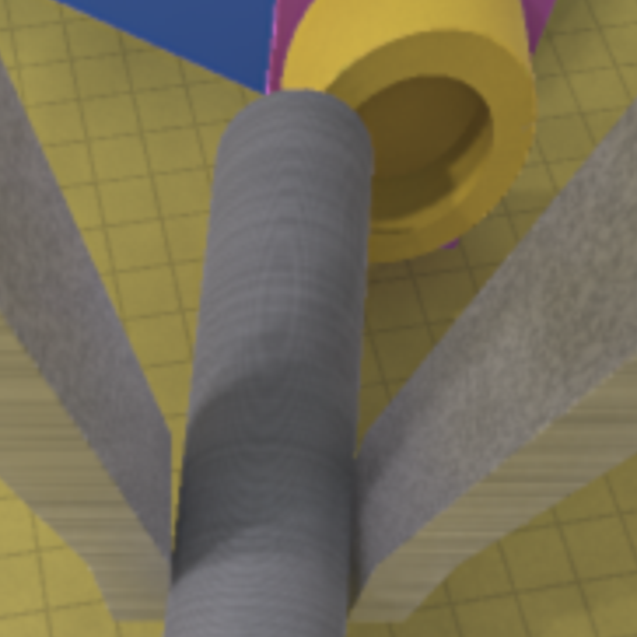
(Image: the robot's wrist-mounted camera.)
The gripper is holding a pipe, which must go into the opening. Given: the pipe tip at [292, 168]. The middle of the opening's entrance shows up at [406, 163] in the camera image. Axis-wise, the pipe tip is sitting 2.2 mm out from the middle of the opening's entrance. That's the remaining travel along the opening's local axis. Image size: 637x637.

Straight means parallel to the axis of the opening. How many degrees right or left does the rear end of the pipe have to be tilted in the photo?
6° right.

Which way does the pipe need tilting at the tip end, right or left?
Left

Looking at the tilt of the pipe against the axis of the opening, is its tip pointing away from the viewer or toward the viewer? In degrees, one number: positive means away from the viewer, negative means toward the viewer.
-1

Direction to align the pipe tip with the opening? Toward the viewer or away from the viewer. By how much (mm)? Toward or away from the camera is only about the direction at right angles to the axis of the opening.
Away, 6 mm

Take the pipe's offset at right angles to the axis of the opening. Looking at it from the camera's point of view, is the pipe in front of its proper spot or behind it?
front

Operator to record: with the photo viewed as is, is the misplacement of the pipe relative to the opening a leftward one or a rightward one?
Leftward

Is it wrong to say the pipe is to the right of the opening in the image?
Yes

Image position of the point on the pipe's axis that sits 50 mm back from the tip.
[270, 432]

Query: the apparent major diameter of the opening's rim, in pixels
187 px

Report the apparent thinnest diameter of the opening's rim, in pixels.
139 px

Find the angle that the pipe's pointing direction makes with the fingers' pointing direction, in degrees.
93°

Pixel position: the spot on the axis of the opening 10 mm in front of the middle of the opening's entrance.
[411, 209]

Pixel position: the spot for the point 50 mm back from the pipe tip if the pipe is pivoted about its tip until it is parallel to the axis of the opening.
[305, 424]

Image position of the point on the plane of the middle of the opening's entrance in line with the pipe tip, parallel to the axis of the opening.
[292, 158]
